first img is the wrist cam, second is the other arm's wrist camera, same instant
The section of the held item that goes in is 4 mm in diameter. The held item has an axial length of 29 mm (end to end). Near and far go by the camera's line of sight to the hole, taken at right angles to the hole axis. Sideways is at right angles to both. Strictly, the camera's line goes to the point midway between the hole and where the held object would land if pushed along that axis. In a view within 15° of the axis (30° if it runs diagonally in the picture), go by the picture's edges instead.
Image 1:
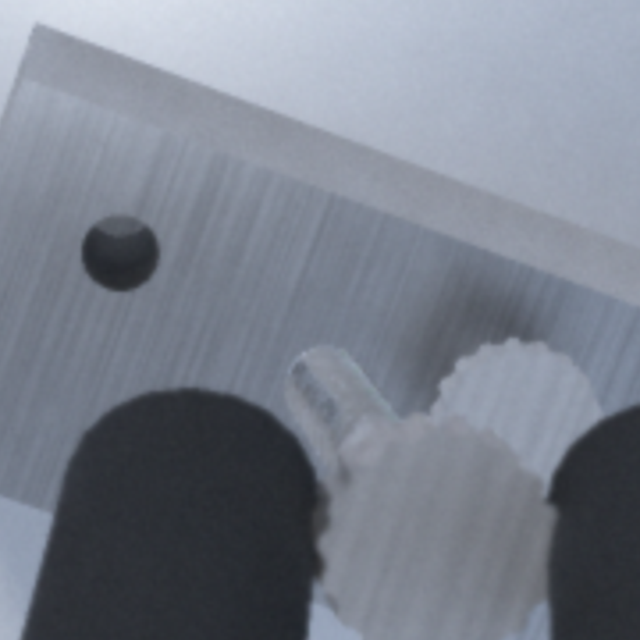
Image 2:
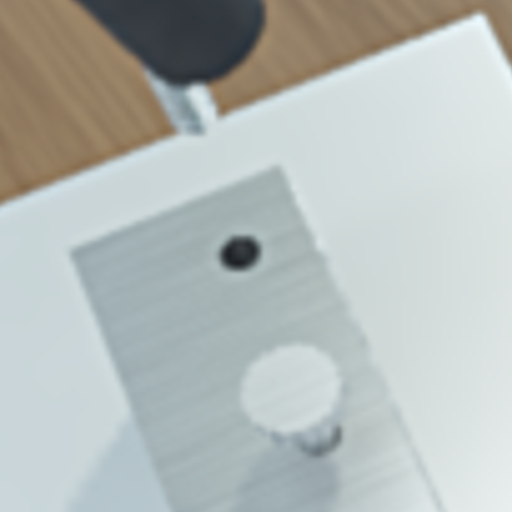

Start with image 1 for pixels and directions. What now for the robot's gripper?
Swing the held item's tail end 5.3° to the left, pivoting on its leading end. Move the held item 9.5 mm to the left. Then push it straight in.
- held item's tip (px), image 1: (324, 385)
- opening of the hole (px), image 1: (120, 253)
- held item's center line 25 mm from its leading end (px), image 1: (423, 526)
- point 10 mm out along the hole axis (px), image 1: (121, 287)
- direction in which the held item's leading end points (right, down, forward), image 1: [-0.20, -0.27, 0.94]
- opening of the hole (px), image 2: (240, 253)
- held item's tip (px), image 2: (194, 117)
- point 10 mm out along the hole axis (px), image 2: (210, 202)
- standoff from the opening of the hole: 34.4 mm
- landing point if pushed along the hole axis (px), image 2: (300, 306)
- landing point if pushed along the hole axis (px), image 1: (285, 251)

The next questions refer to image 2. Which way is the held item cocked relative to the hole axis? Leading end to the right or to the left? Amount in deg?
left, 1.5°
